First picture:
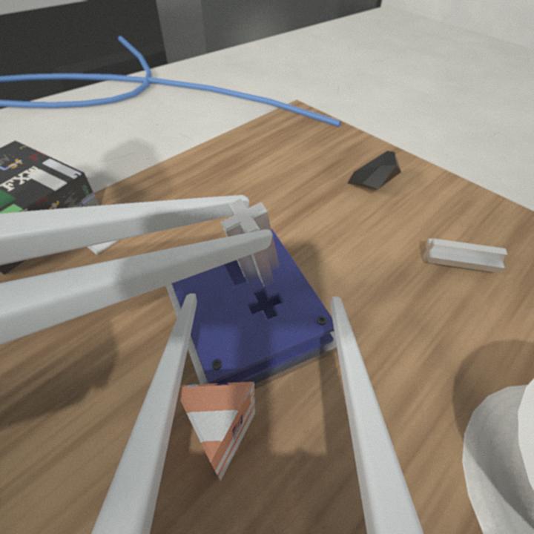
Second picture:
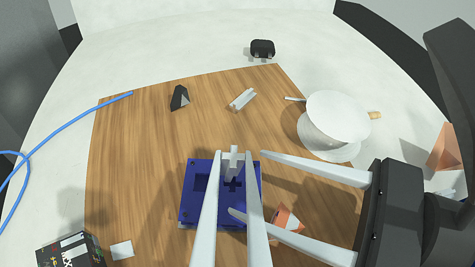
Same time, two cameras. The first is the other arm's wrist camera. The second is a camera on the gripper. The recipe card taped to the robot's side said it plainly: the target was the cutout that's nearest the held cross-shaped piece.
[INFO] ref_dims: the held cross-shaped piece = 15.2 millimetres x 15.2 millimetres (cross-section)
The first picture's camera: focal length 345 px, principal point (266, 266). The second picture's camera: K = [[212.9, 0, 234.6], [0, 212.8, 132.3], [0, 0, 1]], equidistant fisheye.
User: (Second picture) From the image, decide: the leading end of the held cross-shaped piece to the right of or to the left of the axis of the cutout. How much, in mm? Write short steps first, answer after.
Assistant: Tip at (227, 173), cutout at (232, 183)
Gap along the axis ≈ 19.5 mm
Pushed straight in, it lands at (228, 183)
Its miss has a component of 4.6 px left
Scale that way ≈ 1.15 px/mm
Offset = 4.6 / 1.15 = 4.0 mm
Answer: 4.0 mm left

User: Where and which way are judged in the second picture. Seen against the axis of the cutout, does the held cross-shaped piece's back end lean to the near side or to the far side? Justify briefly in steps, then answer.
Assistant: If it were straight, the held cross-shaped piece would be seen about 29° from end-on
It's seen about 16° from end-on
Its back end leans 29 - 16 = 13° to the near side, so its tip points to the far side
Answer: near side

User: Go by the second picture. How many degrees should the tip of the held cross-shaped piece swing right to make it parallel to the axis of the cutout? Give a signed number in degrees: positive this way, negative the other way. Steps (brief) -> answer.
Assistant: Tip at (227, 173)
30 mm back along its center line: (232, 161)
If it were straight, that would be at (227, 151)
The difference has a component of 4.7 px right
At about 1.5 px/mm, that's 4.7 / 1.5 = 3.1 mm
Its back end leans asin(3.1 / 30) = 6° that way, so its tip points left
Answer: 6

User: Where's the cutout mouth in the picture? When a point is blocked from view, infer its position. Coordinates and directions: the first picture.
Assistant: (265, 303)

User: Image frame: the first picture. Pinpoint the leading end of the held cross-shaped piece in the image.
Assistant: (261, 271)

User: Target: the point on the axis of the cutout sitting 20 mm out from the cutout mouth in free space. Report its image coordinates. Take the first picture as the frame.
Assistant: (266, 277)

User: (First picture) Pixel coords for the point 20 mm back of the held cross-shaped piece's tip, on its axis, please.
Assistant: (253, 247)

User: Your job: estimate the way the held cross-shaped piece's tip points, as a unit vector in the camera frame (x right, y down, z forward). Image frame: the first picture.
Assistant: [0.13, 0.46, 0.88]

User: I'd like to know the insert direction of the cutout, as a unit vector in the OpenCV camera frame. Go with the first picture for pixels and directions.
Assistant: [-0.02, 0.63, 0.77]

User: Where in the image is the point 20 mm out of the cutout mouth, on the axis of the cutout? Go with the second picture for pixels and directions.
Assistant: (232, 172)

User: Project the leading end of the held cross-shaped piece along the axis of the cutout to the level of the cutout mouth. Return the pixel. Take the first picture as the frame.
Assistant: (261, 297)

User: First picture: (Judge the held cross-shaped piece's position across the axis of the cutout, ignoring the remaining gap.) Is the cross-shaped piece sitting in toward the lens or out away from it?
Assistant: out
